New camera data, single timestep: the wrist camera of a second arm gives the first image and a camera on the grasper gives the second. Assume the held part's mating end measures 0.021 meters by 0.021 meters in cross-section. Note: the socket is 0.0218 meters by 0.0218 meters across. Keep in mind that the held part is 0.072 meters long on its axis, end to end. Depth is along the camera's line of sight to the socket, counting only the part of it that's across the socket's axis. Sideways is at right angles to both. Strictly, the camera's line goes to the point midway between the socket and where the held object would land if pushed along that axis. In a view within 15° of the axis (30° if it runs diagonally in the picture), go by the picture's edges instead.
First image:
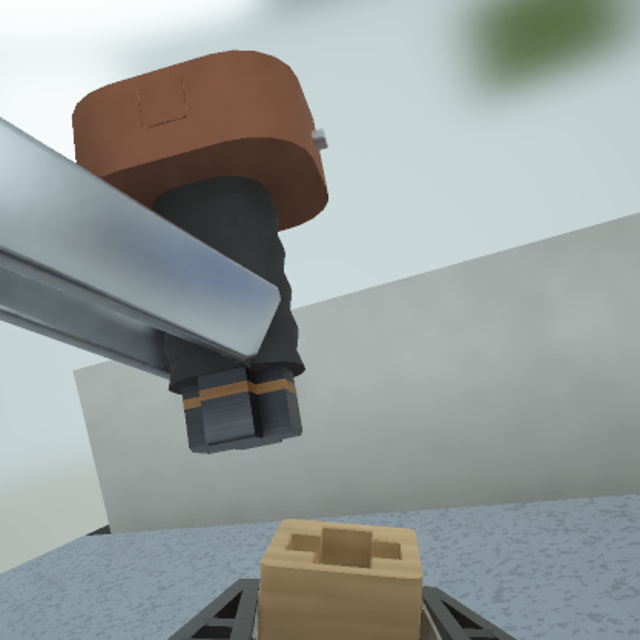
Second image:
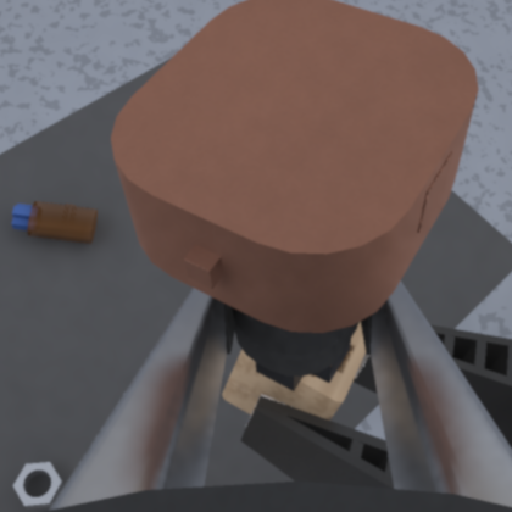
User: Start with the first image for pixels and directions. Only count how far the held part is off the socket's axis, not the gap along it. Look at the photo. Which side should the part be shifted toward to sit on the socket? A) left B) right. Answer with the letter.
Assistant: B
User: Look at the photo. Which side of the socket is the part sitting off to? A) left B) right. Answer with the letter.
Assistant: A
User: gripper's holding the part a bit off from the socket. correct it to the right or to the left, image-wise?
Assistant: to the right
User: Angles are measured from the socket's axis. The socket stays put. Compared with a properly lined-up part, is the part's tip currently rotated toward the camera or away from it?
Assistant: The tip is rotated 15° toward the camera.
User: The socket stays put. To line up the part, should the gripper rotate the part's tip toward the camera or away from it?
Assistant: Rotate the tip 15° away from the camera.
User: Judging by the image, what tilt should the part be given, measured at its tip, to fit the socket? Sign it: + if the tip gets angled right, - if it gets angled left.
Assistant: -13°
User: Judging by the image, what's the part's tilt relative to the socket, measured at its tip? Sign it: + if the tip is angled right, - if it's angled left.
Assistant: 13°
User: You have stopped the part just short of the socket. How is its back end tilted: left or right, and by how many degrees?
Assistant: Left, 13°
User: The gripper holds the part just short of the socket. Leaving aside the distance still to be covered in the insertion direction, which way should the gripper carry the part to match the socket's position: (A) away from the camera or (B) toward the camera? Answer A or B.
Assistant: B
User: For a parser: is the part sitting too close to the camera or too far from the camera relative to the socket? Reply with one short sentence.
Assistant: It is too far from the camera.
